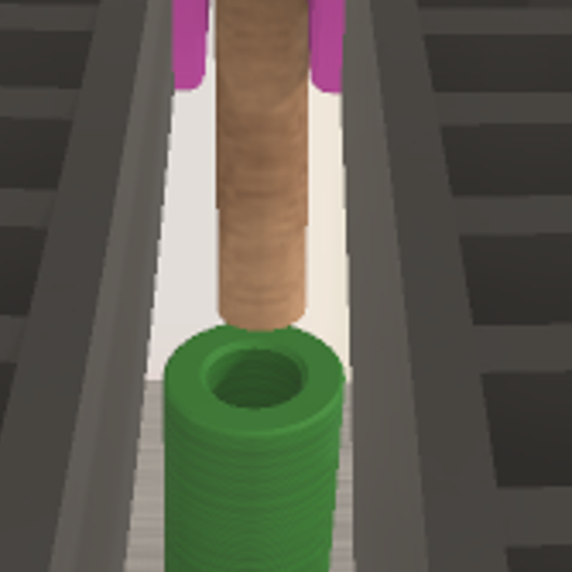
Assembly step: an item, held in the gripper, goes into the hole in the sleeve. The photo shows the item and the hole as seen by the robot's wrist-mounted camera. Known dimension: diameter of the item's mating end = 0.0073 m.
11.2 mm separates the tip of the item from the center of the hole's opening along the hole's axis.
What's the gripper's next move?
Swing the item's rear end 8 deg towards the camera, pivoting on its leading end. Shift the item 4.9 mm away from the camera. Then push it straight in.
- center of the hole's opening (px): (254, 373)
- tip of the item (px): (261, 308)
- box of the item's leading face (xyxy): [217, 288, 305, 330]
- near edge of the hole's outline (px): (253, 404)
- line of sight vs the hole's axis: 50 deg
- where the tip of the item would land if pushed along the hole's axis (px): (258, 408)
